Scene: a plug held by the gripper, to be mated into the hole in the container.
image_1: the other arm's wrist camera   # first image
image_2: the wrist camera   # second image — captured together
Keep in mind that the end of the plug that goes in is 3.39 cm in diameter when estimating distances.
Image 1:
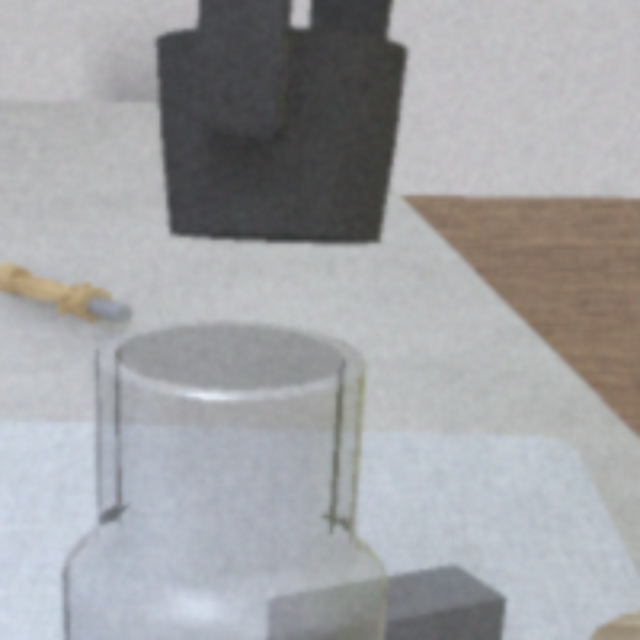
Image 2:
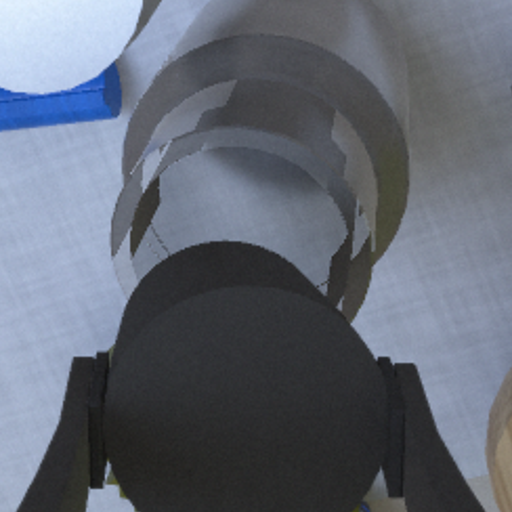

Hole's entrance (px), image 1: (230, 355)
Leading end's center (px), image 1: (274, 238)
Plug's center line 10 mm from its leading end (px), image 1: (277, 166)
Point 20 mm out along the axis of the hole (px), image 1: (233, 220)
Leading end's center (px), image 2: (224, 342)
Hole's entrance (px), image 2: (238, 251)
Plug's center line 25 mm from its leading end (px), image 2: (245, 419)
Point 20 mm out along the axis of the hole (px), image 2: (221, 307)
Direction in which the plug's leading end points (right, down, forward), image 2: [0.01, -0.16, 0.99]
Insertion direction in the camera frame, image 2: [0.24, -0.24, 0.94]
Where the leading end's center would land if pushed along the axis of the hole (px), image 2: (239, 289)
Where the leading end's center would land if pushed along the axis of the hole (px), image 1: (270, 361)

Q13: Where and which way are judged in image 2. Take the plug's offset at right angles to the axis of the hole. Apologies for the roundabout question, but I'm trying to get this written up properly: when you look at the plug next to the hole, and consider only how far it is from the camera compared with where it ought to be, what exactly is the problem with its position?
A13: It's too far from the camera

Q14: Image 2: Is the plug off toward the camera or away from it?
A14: away

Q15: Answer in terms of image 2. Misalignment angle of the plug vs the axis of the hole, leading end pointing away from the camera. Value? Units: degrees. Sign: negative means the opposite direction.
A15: 9

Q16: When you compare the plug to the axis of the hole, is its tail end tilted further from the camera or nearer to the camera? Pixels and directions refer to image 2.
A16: Nearer
